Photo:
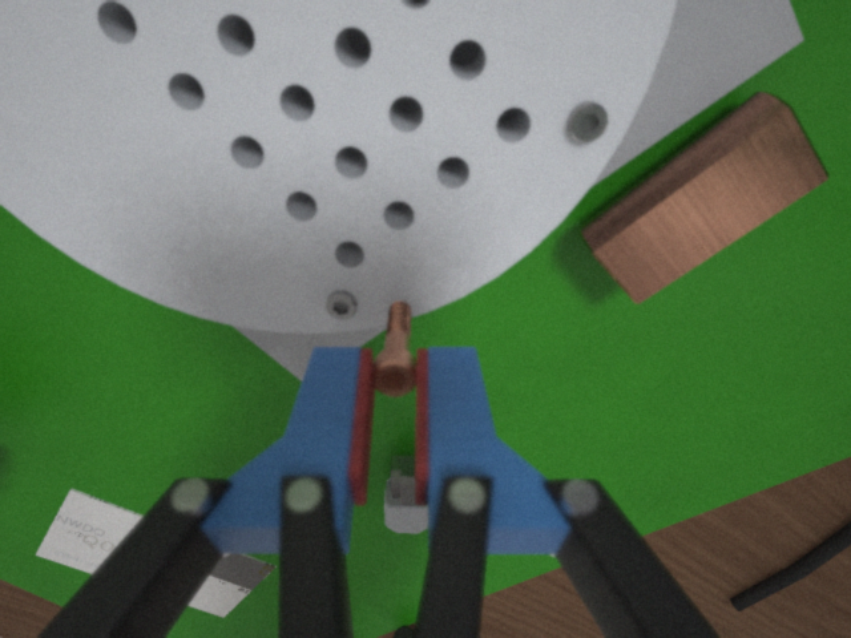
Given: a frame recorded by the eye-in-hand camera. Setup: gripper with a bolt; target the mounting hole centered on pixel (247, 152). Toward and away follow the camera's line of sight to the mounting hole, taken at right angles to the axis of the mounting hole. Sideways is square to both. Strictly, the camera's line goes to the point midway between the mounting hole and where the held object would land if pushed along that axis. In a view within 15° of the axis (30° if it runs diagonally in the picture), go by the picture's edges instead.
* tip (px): (400, 310)
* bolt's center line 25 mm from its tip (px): (394, 376)
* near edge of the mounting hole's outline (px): (251, 137)
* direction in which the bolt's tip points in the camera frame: [0.00, -0.48, 0.88]
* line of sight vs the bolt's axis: 28 deg
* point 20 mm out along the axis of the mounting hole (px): (208, 192)
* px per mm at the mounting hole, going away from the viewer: 5.2
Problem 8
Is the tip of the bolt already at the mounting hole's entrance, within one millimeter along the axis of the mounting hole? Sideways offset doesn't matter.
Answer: yes
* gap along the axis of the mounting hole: 0.4 mm
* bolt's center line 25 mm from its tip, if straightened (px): (392, 387)
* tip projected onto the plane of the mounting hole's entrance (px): (400, 309)
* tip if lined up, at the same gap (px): (246, 153)
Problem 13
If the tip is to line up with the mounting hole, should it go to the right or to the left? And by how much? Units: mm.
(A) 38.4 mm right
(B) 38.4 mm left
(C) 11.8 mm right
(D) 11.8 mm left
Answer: B
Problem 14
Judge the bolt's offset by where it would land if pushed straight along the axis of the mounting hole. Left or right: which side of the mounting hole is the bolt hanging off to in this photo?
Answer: right
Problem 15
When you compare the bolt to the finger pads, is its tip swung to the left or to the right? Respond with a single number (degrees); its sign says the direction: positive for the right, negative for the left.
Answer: 0
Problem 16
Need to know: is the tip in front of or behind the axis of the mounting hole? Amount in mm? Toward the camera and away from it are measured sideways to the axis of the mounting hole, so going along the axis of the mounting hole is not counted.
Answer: behind, 19.8 mm
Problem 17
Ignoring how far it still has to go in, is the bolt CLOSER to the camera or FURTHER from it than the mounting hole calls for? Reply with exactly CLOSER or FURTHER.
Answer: FURTHER
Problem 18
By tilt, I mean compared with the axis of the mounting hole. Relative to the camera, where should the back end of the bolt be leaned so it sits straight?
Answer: Away from the camera
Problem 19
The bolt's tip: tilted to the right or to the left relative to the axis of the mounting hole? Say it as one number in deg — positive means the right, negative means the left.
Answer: +1
